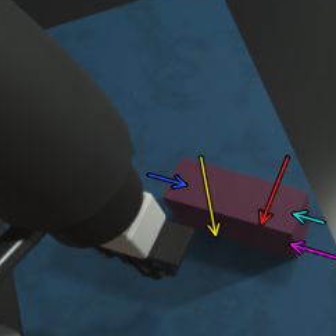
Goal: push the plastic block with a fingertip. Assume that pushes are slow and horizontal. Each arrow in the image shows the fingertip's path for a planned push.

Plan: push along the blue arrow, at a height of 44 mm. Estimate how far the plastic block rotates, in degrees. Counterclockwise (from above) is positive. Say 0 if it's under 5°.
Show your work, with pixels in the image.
The push goes from (148, 174) to (185, 184).
In the image, it goes mostly right.
The center of mass is at (240, 208). Projected to the push's height, it's at (236, 198).
The push's line passes through the center of mass.
Pushing right, through the center of mass, slides it with almost no turn.
Answer: 0
